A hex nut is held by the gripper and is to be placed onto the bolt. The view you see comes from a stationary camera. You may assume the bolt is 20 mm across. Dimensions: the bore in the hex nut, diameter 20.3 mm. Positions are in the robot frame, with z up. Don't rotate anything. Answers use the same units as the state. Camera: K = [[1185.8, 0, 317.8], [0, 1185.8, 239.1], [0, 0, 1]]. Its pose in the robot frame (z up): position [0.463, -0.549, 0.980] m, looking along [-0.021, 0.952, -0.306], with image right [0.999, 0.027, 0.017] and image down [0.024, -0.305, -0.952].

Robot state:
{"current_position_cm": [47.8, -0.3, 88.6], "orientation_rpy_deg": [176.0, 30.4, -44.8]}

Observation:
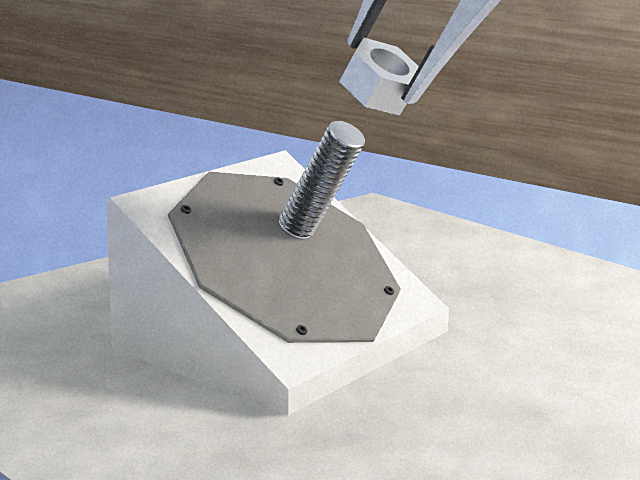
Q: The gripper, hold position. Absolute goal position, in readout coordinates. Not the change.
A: [47.8, -0.3, 88.6]

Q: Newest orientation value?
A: [176.0, 30.4, -44.8]

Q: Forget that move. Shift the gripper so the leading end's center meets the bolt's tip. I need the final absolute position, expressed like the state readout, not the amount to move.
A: [46.6, 0.4, 86.4]
